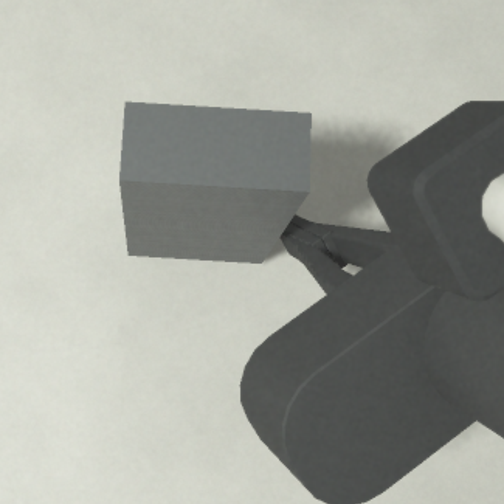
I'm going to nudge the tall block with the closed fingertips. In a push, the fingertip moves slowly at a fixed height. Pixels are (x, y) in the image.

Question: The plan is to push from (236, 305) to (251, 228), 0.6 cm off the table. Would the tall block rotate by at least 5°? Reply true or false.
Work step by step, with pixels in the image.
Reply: In the image, it goes mostly up.
The center of mass is at (204, 196). Projected to the push's height, it's at (197, 228).
The push's line passes right of the center of mass.
Pushing up, right of the center of mass, turns it counterclockwise.
Answer: true
